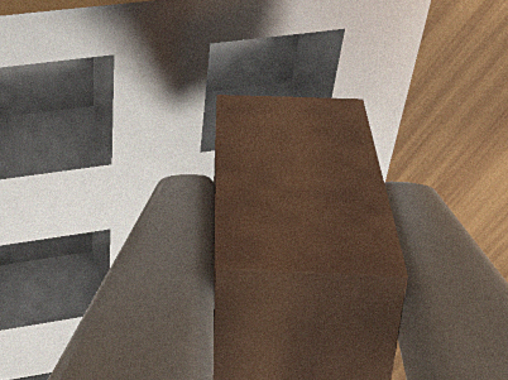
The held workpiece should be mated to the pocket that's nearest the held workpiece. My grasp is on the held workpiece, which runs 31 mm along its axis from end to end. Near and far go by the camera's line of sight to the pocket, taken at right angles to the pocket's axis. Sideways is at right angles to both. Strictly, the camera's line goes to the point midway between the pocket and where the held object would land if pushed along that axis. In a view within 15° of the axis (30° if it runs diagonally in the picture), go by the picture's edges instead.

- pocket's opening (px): (270, 92)
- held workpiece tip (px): (284, 156)
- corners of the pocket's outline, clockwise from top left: (210, 43), (345, 28), (324, 135), (199, 152)
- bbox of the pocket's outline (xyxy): [199, 28, 345, 152]
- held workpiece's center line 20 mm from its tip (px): (296, 266)
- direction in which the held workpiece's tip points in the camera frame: [0.08, -0.48, 0.87]
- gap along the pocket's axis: 11.4 mm
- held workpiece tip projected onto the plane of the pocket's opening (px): (253, 98)

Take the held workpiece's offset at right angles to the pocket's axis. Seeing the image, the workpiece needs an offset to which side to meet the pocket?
The right

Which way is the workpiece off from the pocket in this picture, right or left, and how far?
Left, 2.3 mm

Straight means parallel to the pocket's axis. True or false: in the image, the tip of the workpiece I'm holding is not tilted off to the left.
True

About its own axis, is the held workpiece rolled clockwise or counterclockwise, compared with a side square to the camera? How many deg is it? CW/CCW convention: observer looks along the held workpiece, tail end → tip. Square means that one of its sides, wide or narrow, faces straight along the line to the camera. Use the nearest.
8 deg clockwise

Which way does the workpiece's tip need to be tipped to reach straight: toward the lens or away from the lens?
Toward the lens, by 16°.
